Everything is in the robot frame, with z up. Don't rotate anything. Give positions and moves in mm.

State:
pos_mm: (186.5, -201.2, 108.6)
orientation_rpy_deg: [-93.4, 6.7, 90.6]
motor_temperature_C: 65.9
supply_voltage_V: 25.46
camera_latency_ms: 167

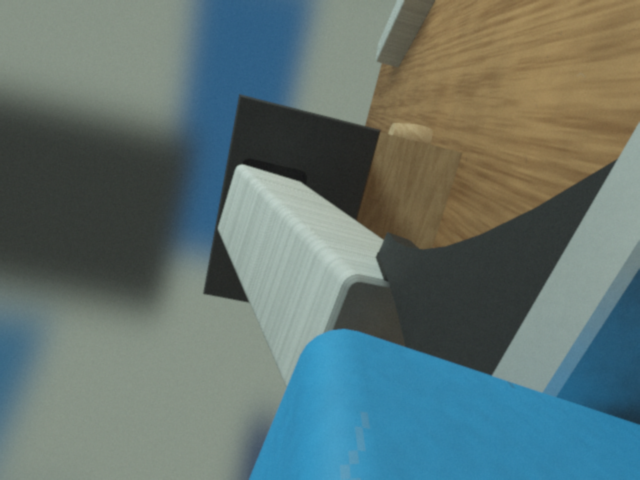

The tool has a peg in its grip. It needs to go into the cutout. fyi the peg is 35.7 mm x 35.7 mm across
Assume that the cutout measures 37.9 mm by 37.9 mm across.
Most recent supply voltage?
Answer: 25.46 V

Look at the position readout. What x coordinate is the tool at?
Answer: 186.5
